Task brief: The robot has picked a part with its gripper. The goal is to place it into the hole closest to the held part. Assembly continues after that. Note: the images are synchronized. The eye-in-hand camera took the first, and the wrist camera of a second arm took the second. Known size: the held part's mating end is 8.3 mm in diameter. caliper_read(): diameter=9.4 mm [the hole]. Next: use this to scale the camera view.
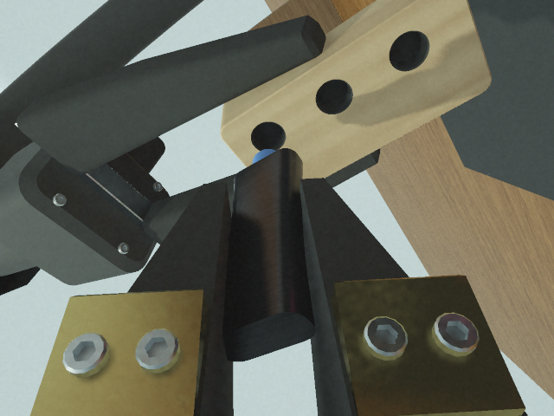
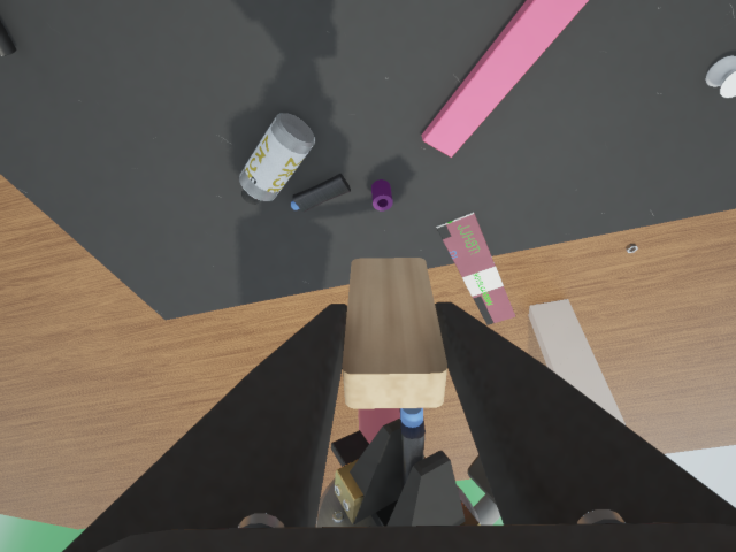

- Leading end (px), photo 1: (268, 160)
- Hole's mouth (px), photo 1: (268, 137)
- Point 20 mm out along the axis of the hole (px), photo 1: (271, 177)
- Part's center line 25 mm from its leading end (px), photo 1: (265, 224)
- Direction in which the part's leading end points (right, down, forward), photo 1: [0.02, -0.64, 0.77]
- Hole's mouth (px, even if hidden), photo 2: (410, 382)
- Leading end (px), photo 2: (411, 407)
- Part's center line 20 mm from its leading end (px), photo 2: (412, 443)
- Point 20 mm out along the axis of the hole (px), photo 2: (409, 419)
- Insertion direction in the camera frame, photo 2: [-0.02, -0.84, -0.54]
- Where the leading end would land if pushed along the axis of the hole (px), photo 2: (413, 382)
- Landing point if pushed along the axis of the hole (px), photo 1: (266, 135)

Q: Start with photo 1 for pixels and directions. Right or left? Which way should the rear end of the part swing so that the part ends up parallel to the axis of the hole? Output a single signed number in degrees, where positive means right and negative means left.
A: 4

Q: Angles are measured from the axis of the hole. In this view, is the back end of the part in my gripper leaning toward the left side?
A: Yes

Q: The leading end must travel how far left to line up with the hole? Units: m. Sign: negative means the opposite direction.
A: -0.0004

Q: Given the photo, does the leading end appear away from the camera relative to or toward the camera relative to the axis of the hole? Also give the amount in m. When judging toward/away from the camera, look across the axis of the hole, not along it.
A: 0.0007 m toward

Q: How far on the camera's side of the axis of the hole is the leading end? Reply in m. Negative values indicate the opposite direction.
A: 0.0007
